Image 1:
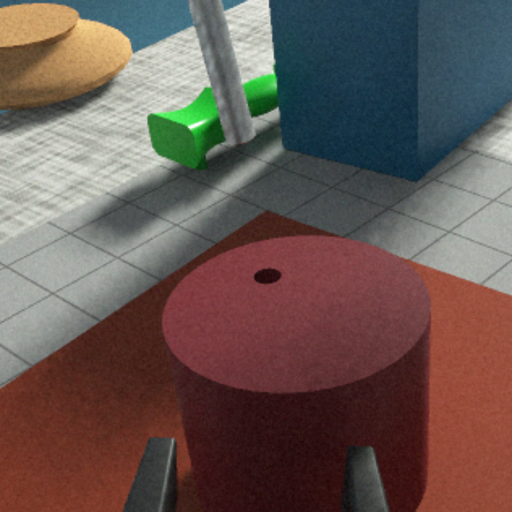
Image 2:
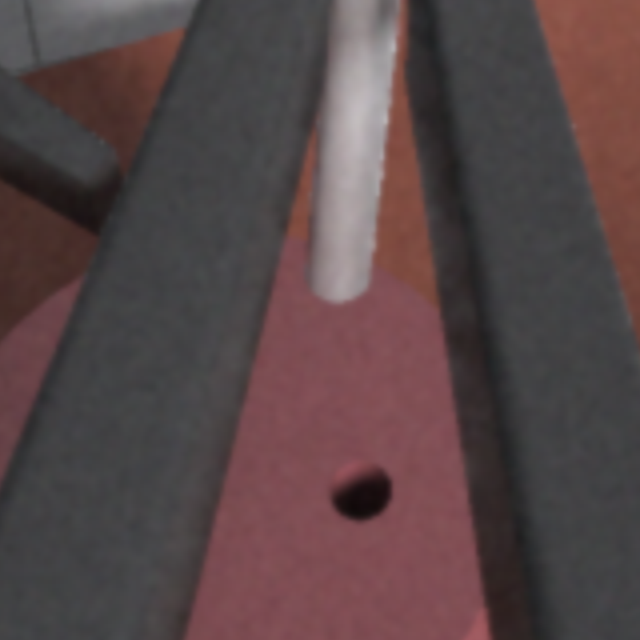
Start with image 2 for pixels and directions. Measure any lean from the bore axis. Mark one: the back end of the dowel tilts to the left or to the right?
right

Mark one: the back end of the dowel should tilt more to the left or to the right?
left

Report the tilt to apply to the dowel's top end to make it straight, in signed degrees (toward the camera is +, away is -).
+6°

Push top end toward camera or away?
toward

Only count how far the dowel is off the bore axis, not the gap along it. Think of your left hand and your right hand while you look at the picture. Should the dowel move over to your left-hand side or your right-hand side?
It should move over to the right-hand side.

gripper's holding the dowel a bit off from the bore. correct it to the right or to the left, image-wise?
to the right

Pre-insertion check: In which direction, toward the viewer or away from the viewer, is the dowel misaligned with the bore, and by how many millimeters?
Away from the viewer, 2.7 mm

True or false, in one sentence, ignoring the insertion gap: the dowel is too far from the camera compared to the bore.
True, it is too far from the camera.
